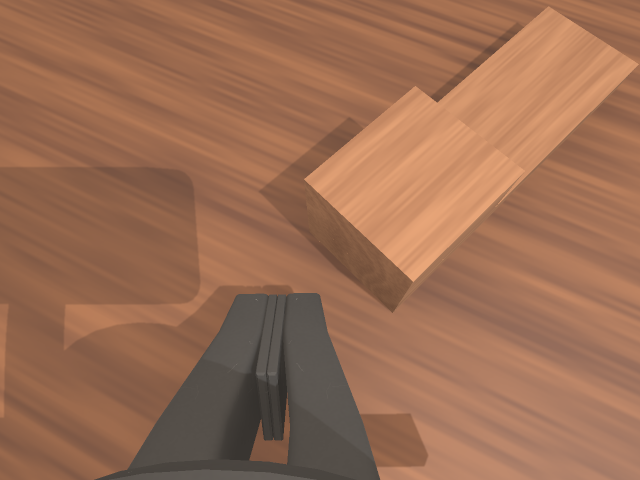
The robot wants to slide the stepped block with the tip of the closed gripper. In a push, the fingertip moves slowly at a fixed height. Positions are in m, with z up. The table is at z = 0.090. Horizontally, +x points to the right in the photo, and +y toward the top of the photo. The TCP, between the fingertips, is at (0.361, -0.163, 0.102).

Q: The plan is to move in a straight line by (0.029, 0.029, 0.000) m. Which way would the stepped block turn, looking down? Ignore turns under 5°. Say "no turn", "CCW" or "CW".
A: no turn
